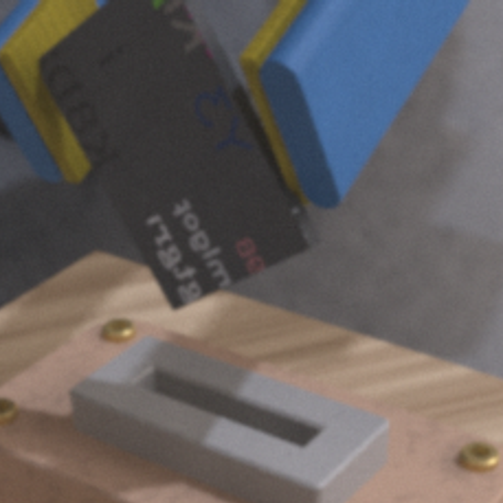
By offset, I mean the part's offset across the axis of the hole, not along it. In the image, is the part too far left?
No
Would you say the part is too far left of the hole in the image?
No
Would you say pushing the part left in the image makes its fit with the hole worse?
No
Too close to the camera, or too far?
Too close.
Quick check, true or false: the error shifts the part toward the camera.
True
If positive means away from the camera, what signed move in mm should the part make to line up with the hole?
+2.5 mm
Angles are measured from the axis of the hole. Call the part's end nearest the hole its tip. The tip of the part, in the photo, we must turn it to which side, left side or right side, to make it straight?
left
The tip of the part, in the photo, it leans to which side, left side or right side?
right
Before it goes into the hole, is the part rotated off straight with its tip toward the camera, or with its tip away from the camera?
It's rotated with its tip toward the camera.
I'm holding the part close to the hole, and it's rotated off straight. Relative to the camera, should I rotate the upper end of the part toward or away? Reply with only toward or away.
toward
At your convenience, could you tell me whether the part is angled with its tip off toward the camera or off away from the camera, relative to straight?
Toward
